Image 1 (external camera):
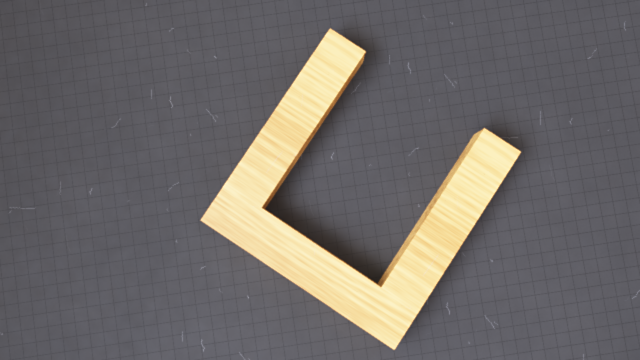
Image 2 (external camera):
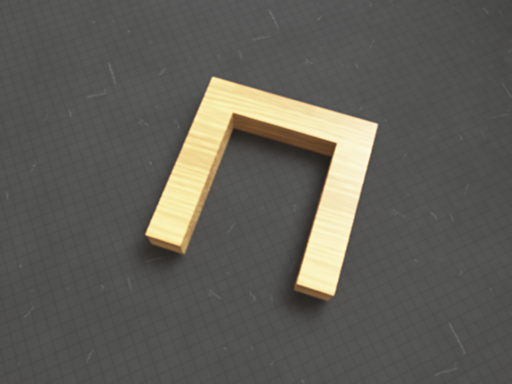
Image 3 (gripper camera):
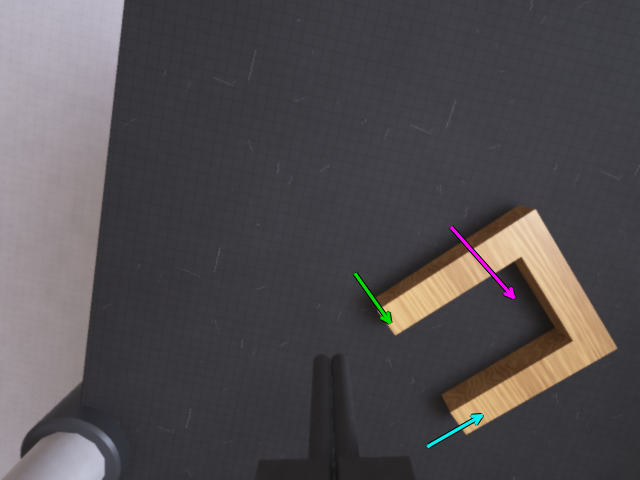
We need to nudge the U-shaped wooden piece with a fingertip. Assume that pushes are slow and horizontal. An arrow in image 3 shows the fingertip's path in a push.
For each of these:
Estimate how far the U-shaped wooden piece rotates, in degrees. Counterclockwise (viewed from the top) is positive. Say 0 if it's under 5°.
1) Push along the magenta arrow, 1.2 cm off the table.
-9
